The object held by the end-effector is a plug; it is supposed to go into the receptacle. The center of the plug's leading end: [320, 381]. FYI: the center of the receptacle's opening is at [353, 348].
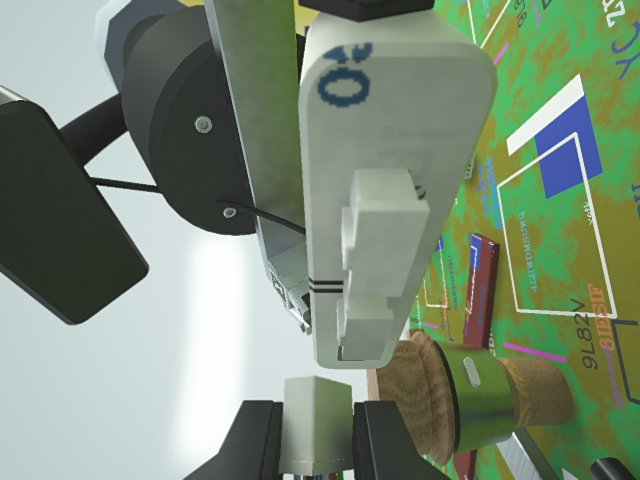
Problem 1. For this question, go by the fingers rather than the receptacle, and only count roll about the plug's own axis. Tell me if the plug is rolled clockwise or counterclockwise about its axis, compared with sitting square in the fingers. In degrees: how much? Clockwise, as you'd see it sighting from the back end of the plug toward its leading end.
Counterclockwise, 31°
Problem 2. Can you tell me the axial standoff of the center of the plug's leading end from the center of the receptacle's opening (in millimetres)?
13.6 mm
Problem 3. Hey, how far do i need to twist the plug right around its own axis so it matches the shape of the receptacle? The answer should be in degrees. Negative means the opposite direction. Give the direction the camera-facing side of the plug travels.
31
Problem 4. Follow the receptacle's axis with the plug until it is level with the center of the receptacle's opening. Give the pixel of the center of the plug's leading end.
[320, 329]
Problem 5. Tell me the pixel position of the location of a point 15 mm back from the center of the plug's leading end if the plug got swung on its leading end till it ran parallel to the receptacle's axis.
[319, 457]
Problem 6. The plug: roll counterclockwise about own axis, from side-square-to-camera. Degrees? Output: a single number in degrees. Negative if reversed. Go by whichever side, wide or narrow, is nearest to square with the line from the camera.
32
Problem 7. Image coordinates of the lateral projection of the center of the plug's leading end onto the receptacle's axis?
[356, 397]
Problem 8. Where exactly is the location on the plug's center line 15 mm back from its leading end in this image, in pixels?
[319, 457]
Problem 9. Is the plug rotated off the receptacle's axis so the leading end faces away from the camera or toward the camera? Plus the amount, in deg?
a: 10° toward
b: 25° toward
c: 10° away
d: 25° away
a
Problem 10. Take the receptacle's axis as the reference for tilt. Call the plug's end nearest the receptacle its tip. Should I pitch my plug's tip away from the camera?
Yes.
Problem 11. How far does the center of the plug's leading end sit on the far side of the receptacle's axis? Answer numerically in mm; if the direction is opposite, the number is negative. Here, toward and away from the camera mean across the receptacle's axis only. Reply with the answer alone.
-12.7
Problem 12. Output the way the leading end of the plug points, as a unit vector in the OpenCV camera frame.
[0.01, -0.84, 0.55]
